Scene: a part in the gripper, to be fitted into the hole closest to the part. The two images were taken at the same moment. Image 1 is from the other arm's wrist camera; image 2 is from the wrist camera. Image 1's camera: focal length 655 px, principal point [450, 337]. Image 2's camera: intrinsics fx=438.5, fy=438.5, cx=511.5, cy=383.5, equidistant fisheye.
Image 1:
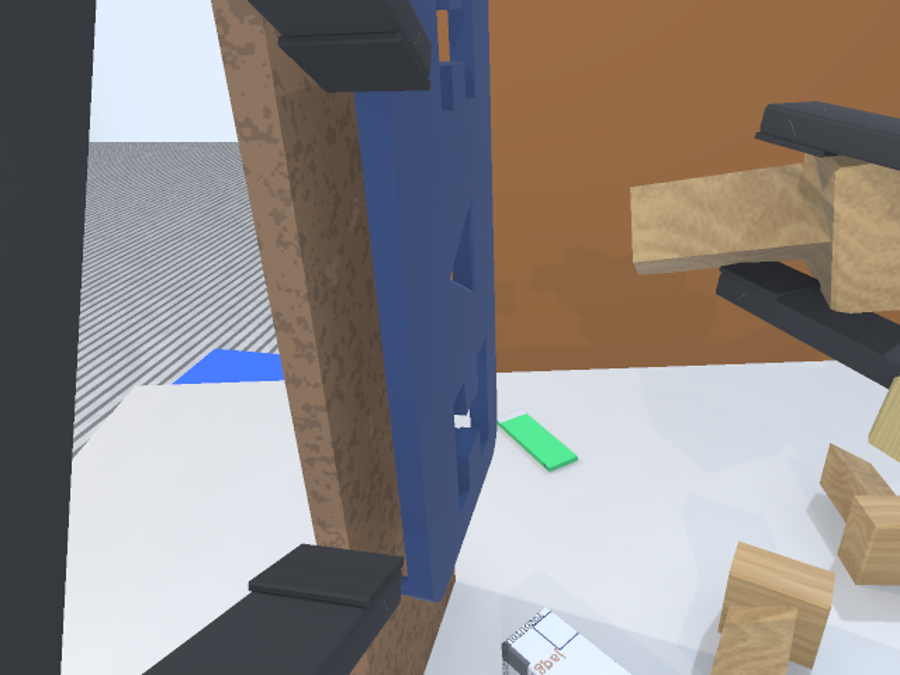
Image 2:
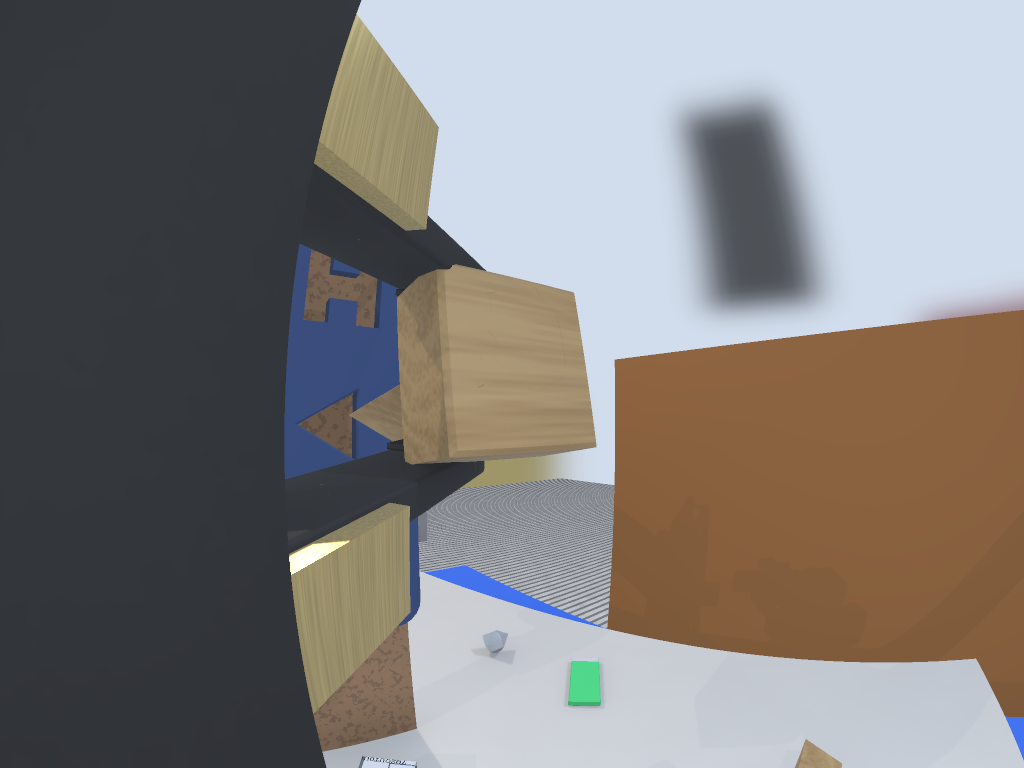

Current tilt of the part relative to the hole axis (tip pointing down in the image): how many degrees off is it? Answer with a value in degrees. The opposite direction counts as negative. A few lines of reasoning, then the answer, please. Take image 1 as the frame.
Tip at [634, 241]
50 mm back along its center line: [849, 217]
If it were straight, that would be at [845, 250]
The difference has a component of 33.0 px up in the image
At about 4.2 px/mm, that's 33.0 / 4.2 = 7.9 mm
Its back end leans asin(7.9 / 50) = 9° that way, so its tip points down in the image
=> +9
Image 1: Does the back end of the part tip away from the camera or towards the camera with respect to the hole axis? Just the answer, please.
Towards
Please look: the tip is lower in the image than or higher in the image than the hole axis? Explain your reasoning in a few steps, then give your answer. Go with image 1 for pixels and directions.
Tip at [634, 241], hole at [466, 256]
Gap along the axis ≈ 44.4 mm
Pushed straight in, it lands at [471, 235]
Its miss has a component of 21.4 px up in the image
Scale that way ≈ 3.61 px/mm
Offset = 21.4 / 3.61 = 5.9 mm
=> Higher
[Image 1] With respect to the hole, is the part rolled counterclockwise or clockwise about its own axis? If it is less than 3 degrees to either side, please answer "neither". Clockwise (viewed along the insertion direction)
neither
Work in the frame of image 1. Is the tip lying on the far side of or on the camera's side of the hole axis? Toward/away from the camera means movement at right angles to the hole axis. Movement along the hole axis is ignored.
Far side
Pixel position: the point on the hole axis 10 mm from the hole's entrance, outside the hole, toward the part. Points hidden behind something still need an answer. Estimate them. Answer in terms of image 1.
[501, 258]
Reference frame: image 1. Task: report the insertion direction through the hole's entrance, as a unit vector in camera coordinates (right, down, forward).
[-0.96, -0.08, 0.26]
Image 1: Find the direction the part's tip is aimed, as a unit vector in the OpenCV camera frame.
[-0.94, 0.07, 0.33]
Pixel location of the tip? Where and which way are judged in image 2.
[395, 415]
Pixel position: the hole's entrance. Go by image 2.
[337, 425]
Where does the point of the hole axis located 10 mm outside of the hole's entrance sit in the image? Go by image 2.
[344, 425]
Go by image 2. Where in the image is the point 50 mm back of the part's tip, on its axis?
[487, 375]
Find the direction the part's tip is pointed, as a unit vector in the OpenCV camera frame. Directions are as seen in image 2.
[-0.60, 0.23, 0.76]
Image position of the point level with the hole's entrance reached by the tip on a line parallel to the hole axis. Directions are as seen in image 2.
[353, 415]
